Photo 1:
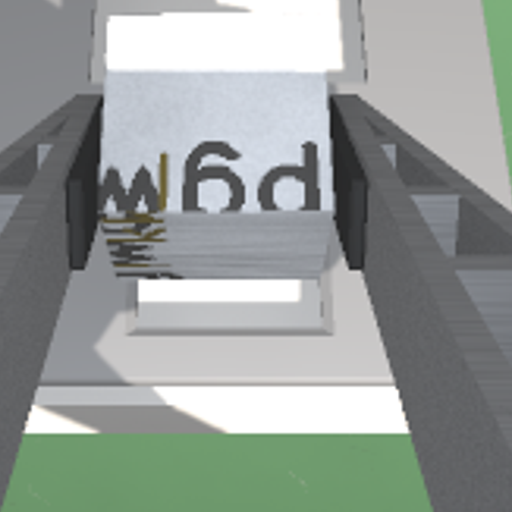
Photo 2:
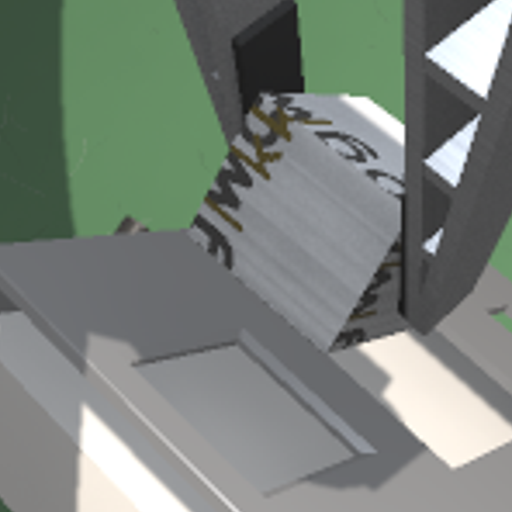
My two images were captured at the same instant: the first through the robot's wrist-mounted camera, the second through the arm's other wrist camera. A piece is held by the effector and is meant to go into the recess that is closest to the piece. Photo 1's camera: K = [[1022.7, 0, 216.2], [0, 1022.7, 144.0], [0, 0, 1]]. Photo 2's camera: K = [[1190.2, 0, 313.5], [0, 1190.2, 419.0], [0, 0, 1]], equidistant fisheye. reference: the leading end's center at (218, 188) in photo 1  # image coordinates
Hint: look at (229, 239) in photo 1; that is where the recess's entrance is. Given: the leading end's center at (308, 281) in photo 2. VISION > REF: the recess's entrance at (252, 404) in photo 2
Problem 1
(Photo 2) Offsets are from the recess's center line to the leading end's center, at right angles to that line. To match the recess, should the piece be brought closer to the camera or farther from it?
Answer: Farther
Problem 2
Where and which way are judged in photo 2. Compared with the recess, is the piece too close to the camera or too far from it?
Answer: Too close
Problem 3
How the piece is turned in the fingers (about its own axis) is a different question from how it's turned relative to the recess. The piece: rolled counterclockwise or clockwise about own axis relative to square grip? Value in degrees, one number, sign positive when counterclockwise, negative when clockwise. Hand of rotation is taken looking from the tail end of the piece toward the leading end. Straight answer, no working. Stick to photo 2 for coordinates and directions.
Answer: 0
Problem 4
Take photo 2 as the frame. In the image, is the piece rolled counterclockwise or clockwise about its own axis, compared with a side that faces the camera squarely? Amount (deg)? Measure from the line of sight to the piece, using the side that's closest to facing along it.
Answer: Clockwise, 25°
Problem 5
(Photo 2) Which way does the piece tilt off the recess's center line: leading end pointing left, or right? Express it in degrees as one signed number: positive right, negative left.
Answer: +2
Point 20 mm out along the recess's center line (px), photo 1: (230, 193)
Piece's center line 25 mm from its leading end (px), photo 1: (215, 117)
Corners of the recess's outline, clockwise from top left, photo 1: (142, 160), (314, 160), (323, 325), (135, 325)
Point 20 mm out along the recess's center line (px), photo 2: (304, 320)
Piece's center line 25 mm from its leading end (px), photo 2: (377, 162)
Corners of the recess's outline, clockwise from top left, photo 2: (130, 356), (242, 334), (365, 447), (264, 488)
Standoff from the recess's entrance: 27 mm
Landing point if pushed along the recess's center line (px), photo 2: (236, 399)
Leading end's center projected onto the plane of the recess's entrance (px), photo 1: (218, 252)
